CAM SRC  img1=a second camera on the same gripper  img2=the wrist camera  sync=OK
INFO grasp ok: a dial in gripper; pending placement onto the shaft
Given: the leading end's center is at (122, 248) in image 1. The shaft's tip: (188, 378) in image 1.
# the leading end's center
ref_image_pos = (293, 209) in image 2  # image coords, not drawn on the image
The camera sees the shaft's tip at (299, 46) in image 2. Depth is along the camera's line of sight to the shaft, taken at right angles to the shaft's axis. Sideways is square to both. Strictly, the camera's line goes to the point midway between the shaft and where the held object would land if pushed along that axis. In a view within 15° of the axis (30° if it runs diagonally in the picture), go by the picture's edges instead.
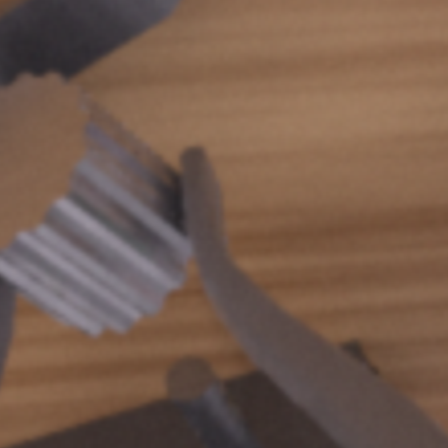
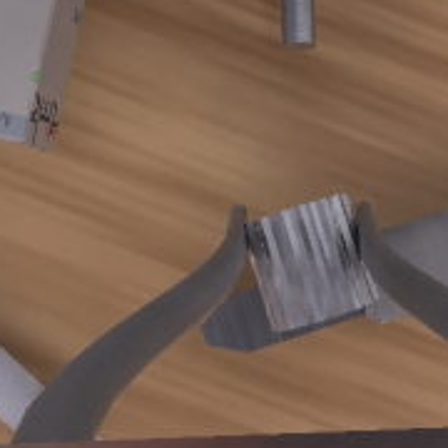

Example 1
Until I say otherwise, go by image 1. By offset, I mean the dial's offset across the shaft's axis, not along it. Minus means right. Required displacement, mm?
1.8 mm
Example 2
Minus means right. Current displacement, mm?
-1.8 mm
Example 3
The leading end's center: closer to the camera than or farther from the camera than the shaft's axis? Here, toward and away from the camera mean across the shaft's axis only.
closer
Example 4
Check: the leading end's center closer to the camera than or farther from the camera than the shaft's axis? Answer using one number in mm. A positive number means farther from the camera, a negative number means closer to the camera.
-1.4
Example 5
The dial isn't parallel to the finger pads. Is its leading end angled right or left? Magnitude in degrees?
16° right
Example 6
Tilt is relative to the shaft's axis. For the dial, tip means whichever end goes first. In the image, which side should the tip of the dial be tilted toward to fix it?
Left
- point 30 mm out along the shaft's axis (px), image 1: (111, 259)
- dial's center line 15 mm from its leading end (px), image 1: (42, 188)
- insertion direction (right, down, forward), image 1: [0.36, 0.53, 0.77]
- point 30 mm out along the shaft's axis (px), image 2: (303, 198)
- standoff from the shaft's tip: 32.2 mm
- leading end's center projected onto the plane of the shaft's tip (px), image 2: (288, 45)
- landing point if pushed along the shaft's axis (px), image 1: (204, 378)
